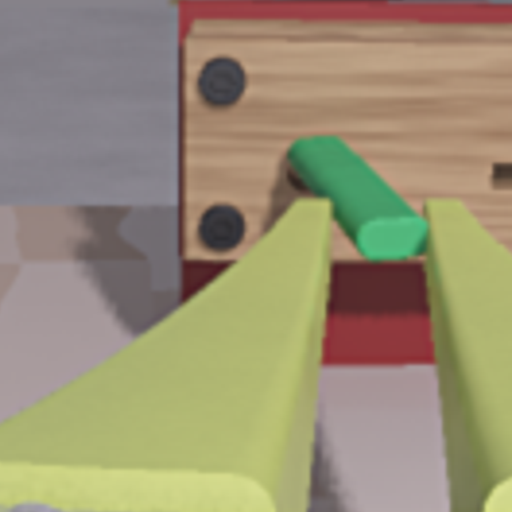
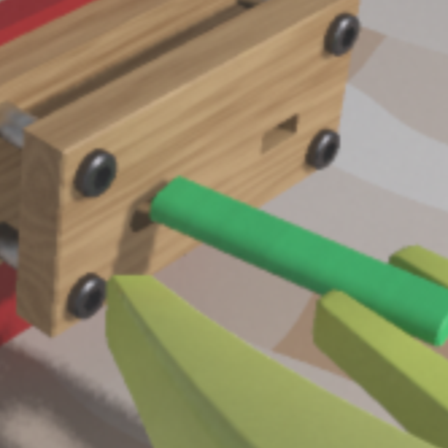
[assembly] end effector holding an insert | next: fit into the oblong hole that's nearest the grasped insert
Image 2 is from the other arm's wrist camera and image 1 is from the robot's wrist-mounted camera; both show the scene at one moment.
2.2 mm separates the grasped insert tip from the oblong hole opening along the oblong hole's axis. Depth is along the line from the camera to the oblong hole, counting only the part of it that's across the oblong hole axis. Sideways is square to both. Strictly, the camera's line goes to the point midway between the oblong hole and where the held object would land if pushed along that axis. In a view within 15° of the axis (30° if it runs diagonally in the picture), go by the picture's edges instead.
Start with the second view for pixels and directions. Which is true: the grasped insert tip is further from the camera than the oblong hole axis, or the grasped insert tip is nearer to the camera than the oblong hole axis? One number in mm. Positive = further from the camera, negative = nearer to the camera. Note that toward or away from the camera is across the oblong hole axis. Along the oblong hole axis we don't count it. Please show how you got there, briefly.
The second view: tip at (164, 197), oblong hole at (151, 211)
The first view: tip at (317, 152), oblong hole at (318, 175)
Let g be the gap along the axis, d the offset away from the second view's camera, and s the offset downward in the second view
s ≈ -2.6 mm
In the second view it looks 0.5 mm out along the axis: 0.87 g + 0.49 d = 0.5
In the first view it looks 0.3 mm across the axis (right is positive): 0.62 d - 0.78 s = 0.3
Solving: g = 2.1 mm, d = -2.8 mm
=> -2.8

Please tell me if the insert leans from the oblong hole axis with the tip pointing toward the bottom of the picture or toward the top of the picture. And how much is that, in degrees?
7° down

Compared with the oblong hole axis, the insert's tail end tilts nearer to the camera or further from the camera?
Further
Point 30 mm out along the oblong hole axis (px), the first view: (326, 236)
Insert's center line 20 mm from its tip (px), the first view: (349, 188)
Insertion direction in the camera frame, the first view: [-0.08, -0.14, 0.99]
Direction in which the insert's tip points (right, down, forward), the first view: [-0.25, -0.14, 0.96]
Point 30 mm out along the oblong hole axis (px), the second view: (325, 315)
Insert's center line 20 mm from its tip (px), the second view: (293, 253)
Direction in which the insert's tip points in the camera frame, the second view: [-0.77, -0.34, 0.55]
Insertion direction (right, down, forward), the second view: [-0.65, -0.40, 0.65]
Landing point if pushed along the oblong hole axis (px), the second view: (152, 190)
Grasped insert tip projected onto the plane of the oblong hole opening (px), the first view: (316, 148)
